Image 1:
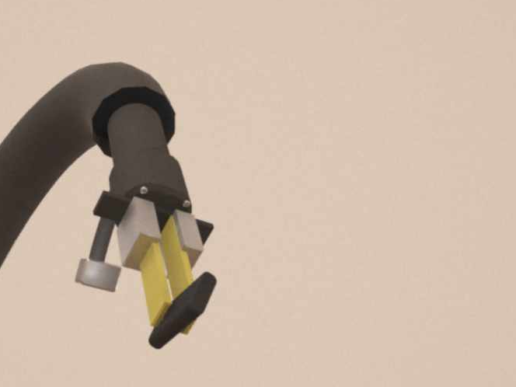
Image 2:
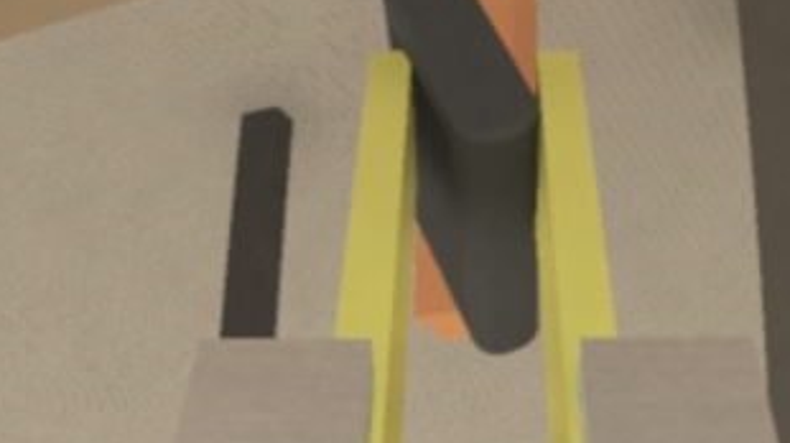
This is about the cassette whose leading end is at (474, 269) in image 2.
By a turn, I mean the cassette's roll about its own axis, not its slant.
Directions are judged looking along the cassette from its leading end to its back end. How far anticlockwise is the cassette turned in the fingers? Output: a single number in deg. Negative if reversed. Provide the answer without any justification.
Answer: -22.2
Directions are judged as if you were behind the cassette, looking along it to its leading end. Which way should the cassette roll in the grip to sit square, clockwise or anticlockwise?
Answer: Clockwise
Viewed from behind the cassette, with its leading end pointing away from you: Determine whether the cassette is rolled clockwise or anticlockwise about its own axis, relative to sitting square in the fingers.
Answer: Anticlockwise
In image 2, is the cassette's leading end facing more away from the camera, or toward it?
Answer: Away
